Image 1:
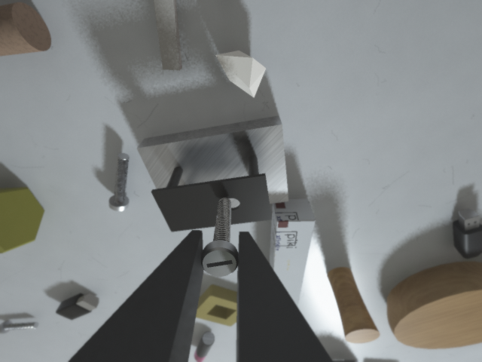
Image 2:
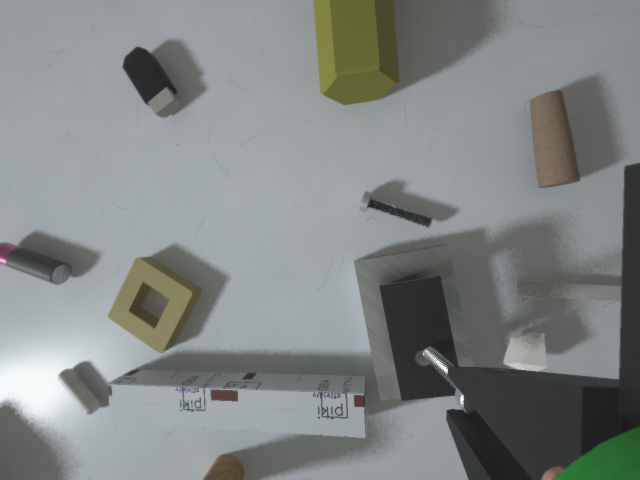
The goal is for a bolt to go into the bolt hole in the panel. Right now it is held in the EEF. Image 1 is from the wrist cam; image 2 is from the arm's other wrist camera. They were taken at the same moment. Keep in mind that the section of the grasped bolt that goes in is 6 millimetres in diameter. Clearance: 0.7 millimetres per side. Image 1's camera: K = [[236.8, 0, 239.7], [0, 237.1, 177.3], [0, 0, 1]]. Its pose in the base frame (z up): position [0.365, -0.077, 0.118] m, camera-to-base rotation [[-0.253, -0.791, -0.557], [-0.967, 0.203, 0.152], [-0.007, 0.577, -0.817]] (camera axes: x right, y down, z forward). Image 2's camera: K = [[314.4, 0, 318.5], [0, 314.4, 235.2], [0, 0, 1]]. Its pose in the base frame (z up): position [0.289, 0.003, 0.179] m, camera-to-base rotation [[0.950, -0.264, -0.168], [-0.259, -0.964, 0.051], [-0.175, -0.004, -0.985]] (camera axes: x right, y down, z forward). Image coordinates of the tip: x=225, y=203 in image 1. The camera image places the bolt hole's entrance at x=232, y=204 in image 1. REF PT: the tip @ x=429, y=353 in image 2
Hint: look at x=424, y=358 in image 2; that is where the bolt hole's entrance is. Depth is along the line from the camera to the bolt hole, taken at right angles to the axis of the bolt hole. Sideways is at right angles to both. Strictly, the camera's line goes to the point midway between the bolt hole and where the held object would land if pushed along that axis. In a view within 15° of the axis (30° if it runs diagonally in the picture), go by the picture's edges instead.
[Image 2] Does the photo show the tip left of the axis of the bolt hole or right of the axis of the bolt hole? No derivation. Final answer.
right
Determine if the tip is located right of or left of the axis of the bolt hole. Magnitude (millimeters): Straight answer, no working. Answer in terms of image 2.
3.1 mm right
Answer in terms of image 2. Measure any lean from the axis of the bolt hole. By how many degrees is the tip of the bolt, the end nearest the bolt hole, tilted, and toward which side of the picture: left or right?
11° to the left
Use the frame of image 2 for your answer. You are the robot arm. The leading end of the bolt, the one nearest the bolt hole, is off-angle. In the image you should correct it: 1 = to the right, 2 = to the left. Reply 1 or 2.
1
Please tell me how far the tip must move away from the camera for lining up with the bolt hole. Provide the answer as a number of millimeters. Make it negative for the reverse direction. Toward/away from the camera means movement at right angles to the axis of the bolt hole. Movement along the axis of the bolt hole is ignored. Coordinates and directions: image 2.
+2.1
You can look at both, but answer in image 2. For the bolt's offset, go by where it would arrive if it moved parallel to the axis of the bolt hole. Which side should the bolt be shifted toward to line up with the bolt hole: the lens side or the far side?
the far side
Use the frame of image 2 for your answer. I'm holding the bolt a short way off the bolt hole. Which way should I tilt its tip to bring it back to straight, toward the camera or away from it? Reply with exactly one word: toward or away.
away
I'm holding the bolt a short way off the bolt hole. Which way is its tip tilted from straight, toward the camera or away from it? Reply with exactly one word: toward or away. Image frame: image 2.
toward
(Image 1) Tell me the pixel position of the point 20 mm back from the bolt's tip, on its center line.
x=222, y=228
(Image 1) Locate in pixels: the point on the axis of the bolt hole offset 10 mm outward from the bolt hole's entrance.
x=231, y=220
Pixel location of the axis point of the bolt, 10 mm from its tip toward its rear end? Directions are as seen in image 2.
x=439, y=362
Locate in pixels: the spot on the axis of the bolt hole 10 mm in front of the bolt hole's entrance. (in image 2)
x=427, y=367
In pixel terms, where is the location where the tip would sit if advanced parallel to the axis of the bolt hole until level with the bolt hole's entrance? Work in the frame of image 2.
x=429, y=351
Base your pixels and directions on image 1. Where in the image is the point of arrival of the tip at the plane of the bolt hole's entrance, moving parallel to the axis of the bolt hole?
x=225, y=200
